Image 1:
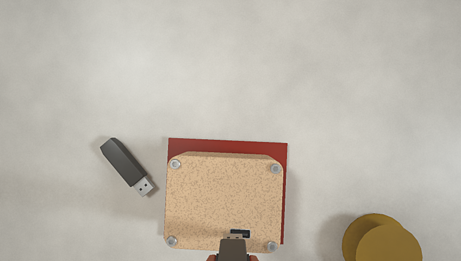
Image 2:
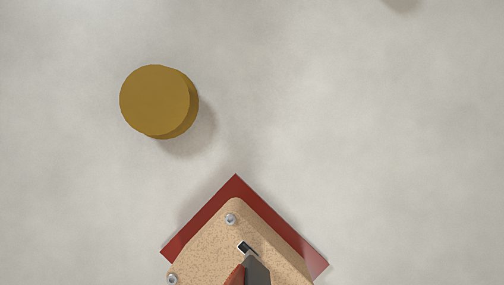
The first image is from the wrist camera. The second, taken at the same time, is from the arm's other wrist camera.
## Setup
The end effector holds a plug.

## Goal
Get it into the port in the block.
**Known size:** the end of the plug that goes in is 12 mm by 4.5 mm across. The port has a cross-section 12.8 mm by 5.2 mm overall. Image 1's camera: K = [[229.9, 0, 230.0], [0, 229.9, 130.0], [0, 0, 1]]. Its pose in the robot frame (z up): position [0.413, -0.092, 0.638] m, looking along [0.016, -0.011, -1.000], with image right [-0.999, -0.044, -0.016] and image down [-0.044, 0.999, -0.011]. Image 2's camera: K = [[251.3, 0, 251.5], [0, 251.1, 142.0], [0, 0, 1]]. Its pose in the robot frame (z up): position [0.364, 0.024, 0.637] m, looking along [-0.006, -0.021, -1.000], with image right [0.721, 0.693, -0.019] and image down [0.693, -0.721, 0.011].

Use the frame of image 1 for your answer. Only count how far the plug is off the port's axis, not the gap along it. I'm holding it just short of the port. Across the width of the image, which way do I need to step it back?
To the right.
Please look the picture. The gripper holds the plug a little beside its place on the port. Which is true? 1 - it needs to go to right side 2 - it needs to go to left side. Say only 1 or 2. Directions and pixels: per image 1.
1
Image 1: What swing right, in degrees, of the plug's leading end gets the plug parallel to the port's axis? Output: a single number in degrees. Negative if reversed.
0
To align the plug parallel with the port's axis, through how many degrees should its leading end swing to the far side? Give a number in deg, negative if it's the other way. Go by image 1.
1
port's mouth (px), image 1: [240, 233]
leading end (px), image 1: [232, 237]
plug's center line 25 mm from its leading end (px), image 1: [232, 259]
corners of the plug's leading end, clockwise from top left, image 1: [223, 233], [242, 233], [242, 240], [223, 240]
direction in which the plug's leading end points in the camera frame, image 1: [0.01, 0.00, 1.00]
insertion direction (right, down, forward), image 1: [0.02, 0.01, 1.00]
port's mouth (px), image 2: [247, 251]
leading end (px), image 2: [254, 258]
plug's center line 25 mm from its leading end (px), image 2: [254, 282]
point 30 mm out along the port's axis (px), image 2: [245, 279]
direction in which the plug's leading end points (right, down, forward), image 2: [0.01, 0.00, 1.00]
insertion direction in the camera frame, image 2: [0.02, -0.01, 1.00]
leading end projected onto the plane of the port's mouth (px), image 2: [254, 255]
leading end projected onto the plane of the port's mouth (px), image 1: [232, 234]
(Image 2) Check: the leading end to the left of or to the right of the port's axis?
right
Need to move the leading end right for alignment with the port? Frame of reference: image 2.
no
